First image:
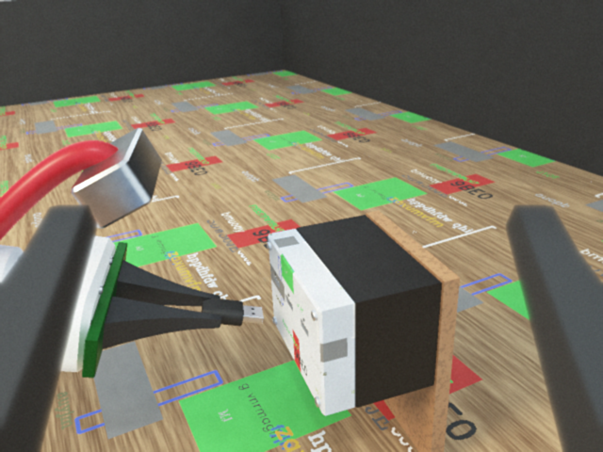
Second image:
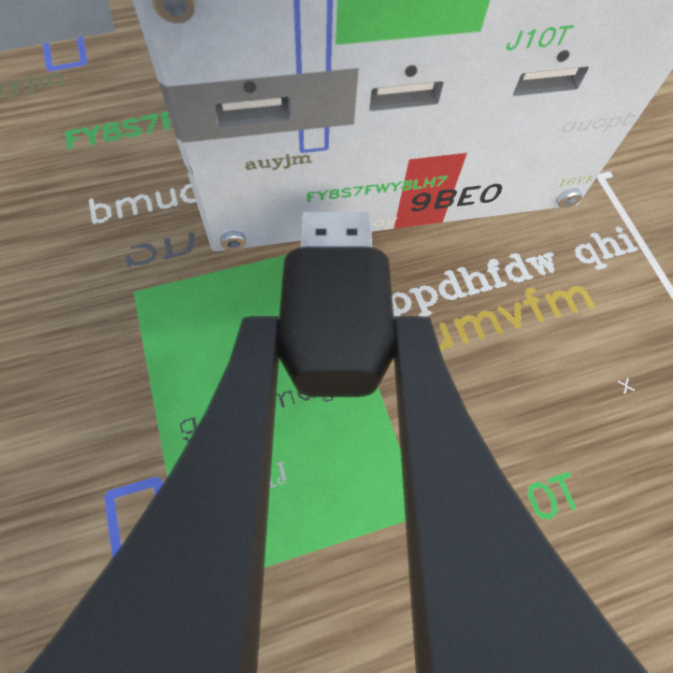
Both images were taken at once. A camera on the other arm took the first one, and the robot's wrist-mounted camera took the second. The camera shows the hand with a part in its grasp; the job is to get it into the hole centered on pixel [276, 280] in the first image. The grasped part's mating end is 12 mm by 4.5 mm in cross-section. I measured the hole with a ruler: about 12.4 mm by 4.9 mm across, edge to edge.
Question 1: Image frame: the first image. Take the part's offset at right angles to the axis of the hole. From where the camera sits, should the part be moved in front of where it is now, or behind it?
behind

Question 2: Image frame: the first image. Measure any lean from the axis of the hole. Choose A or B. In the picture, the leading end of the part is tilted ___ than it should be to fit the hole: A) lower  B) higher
A

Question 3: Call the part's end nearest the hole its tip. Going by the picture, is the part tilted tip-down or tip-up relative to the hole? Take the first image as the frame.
tip-down

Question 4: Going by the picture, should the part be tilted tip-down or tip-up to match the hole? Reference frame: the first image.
tip-up

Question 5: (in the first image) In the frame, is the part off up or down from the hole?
down

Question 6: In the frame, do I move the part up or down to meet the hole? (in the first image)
up

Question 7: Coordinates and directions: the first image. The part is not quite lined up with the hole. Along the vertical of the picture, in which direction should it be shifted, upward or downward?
Upward
